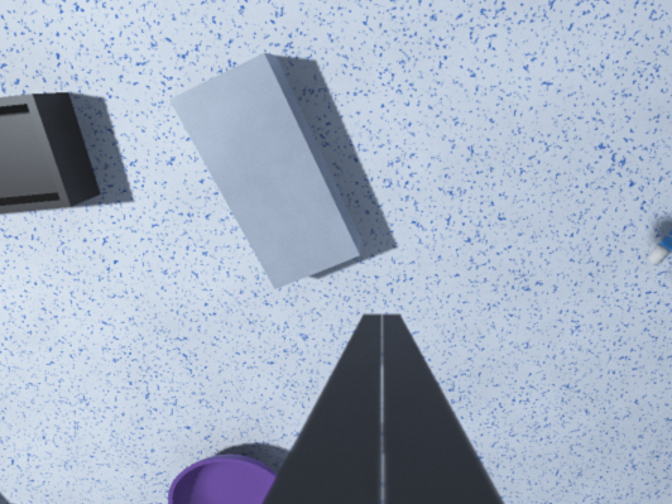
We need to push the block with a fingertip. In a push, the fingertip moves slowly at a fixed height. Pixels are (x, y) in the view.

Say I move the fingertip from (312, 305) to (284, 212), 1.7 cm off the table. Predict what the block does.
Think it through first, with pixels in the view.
In the view, it goes mostly up.
The center of mass is at (275, 176).
The push's line passes through the center of mass.
Pushing up, through the center of mass, slides it with almost no turn.
Answer: It slides along with almost no turn.
